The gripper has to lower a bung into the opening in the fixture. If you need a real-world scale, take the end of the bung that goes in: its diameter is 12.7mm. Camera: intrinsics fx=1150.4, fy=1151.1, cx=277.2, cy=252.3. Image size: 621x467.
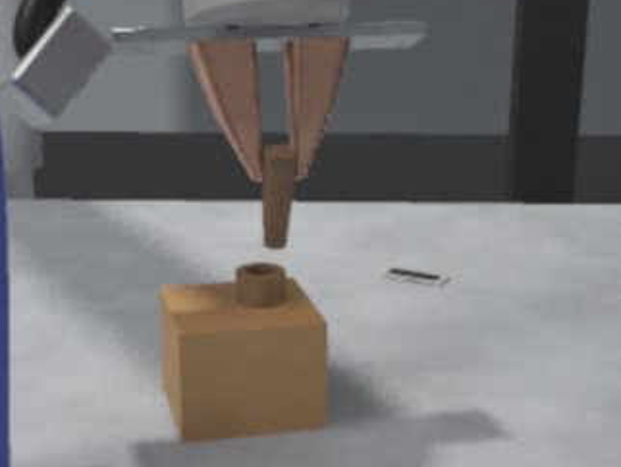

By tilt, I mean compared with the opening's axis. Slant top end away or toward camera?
away

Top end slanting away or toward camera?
toward

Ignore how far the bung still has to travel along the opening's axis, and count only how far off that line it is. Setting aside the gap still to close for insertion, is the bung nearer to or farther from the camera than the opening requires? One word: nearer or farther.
farther

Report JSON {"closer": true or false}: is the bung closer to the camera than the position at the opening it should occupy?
{"closer": false}

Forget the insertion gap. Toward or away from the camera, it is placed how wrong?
Too far away from the camera

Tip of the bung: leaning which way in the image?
Left

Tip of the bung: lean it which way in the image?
Right

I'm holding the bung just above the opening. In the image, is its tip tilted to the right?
No

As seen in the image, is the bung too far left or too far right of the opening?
Too far right

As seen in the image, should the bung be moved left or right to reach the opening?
Left
